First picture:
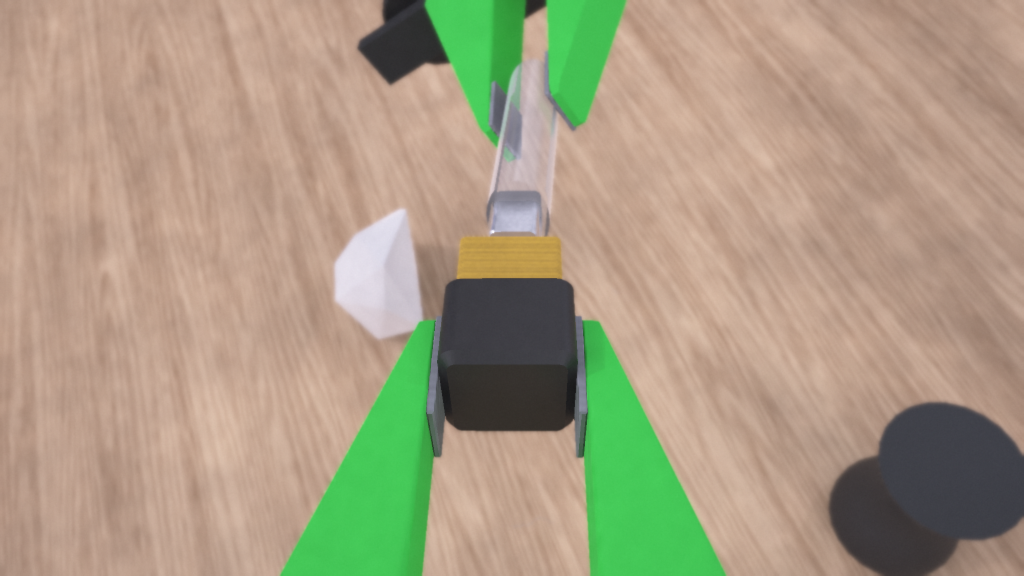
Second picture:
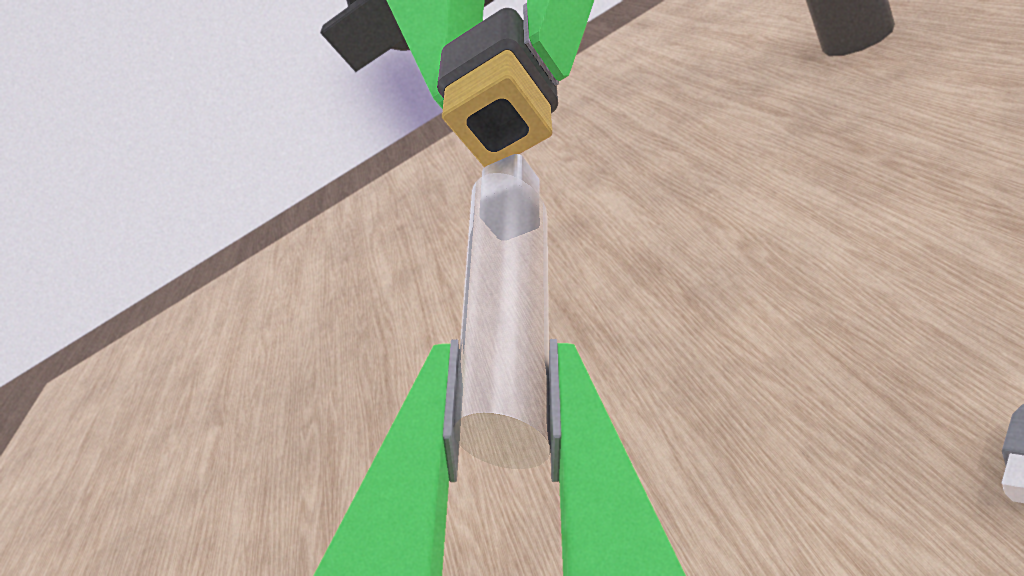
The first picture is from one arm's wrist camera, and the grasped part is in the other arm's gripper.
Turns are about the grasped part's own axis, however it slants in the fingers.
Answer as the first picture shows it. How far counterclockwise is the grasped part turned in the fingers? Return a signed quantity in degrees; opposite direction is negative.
-29
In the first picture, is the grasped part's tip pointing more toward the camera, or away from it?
toward
